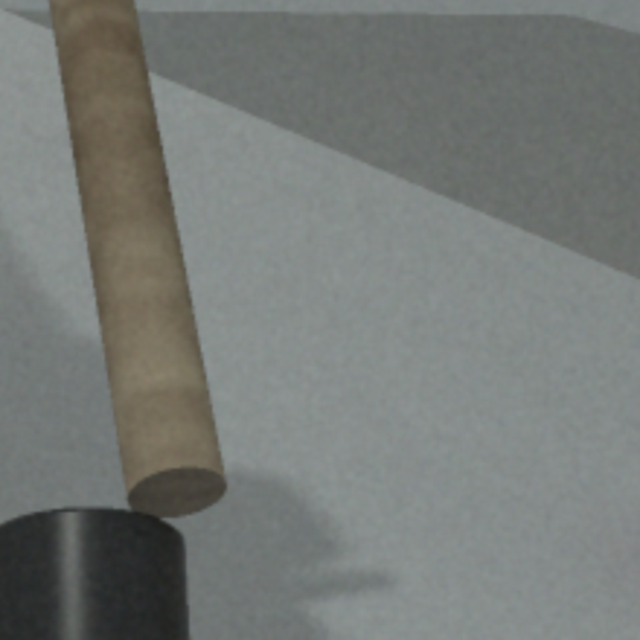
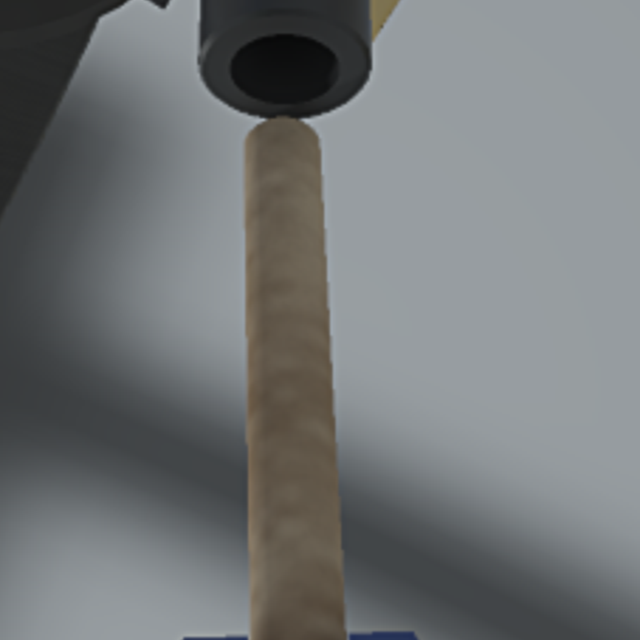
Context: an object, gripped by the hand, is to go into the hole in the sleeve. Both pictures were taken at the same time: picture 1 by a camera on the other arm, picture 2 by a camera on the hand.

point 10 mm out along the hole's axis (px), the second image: [283, 174]
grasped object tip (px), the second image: [281, 146]
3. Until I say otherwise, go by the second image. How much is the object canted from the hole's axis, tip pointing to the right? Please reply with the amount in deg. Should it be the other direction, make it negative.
-2
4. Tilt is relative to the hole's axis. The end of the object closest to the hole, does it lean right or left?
It leans left.
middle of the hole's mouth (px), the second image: [284, 70]
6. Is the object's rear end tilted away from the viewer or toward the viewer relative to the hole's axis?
toward
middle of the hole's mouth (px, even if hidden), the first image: [82, 540]
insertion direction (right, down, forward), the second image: [0.02, -0.89, 0.45]
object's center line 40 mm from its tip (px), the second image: [295, 548]
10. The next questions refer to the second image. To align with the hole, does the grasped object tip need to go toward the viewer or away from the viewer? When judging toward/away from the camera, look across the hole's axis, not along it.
toward
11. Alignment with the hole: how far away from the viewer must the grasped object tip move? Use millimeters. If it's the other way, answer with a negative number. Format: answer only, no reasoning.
-9.0
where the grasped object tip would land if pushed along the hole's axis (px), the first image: [177, 504]
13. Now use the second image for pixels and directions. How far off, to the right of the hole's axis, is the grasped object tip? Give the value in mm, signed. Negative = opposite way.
-0.1
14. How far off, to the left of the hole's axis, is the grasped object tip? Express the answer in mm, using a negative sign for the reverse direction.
+0.1
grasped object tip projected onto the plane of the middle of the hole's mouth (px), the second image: [282, 139]
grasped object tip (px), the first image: [176, 493]
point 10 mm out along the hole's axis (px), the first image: [79, 404]
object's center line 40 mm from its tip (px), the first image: [97, 34]
